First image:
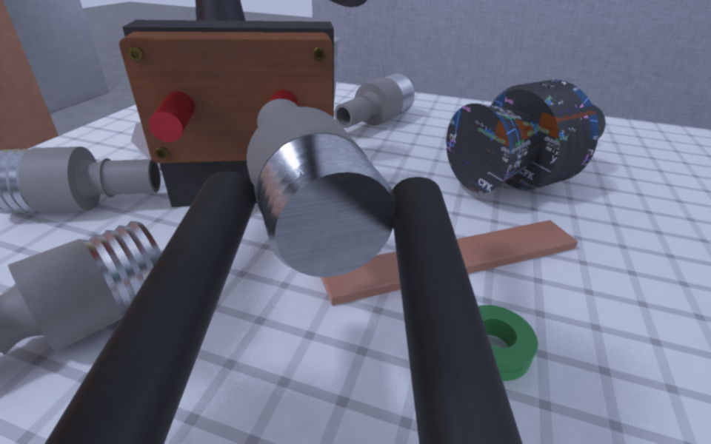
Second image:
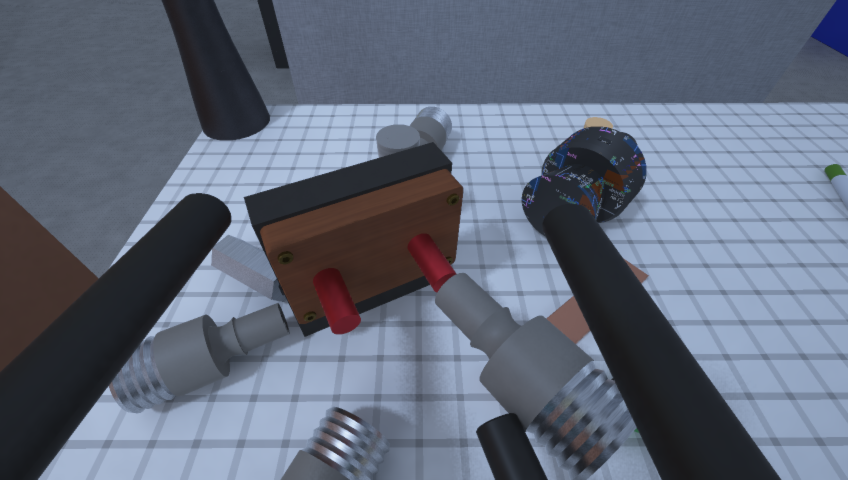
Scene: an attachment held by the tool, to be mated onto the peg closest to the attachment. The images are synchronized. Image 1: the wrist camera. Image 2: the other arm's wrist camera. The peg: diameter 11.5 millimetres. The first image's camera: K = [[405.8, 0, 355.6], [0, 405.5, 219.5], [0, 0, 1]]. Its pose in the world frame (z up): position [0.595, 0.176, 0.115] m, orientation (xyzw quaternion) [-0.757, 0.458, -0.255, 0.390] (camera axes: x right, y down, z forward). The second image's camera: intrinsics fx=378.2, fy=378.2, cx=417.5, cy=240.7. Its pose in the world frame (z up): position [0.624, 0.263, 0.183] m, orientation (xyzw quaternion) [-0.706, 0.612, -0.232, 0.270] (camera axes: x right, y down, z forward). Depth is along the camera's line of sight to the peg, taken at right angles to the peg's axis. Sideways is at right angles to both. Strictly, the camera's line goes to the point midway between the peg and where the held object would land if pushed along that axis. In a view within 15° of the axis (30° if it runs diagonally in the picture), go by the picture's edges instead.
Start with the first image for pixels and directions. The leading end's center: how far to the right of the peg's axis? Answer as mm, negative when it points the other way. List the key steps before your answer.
Leading end at [280, 121], peg at [283, 124]
Gap along the axis ≈ 5.3 mm
Pushed straight on, it lands at [280, 116]
Its miss has a component of 3.2 px to the left
Scale that way ≈ 2.72 px/mm
Offset = 3.2 / 2.72 = 1.2 mm
Answer: -1.2
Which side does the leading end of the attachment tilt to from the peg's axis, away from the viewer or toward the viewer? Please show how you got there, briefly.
Leading end at [280, 121]
50 mm back along its center line: [314, 185]
If it were straight, that would be at [278, 192]
The difference has a component of 6.1 px toward the viewer
At about 3.29 px/mm, that's 6.1 / 3.29 = 1.9 mm
Its back end leans asin(1.9 / 50) = 2° that way, so its leading end points away from the viewer
Answer: away
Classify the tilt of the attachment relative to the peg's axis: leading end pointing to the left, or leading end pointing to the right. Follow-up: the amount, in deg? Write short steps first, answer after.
Leading end at [280, 121]
50 mm back along its center line: [314, 185]
If it were straight, that would be at [278, 192]
The difference has a component of 36.7 px to the right
At about 3.84 px/mm, that's 36.7 / 3.84 = 9.6 mm
Its back end leans asin(9.6 / 50) = 11° that way, so its leading end points to the left
Answer: left, 11 degrees
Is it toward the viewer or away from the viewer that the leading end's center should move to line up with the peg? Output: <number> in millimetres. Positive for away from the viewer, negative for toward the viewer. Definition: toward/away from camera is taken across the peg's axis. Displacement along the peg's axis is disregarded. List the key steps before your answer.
The first image: leading end at [280, 121], peg at [283, 124]
The second image: leading end at [451, 289], peg at [445, 283]
Let g be the gap along the axis, d the offset away from the first image's camera, and s the offset to the right in the first image
s ≈ -1.2 mm
In the first image it looks -0.9 mm out along the axis: 0.36 g + 0.93 d + 0.01 s = -0.9
In the second image it looks 3.1 mm out along the axis: 0.87 g + 0.43 d + 0.22 s = 3.1
Solving: g = 5.4 mm, d = -3.0 mm
Answer: 3.0
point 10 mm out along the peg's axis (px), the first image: [283, 135]
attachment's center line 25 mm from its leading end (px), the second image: [497, 334]
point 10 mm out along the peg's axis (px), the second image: [458, 301]
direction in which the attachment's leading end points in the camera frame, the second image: [-0.61, -0.58, 0.54]
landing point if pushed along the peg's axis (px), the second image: [444, 279]
